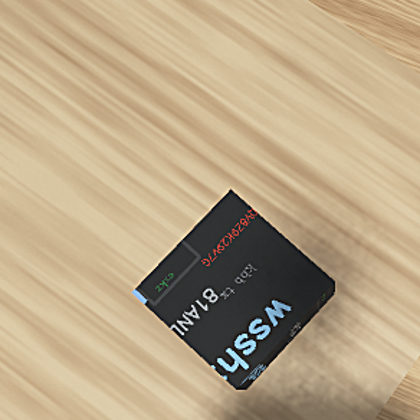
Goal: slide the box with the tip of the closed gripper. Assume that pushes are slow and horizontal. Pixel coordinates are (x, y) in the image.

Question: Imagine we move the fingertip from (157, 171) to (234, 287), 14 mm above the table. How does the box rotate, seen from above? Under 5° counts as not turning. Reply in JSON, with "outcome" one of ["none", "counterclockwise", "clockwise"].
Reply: {"outcome": "none"}
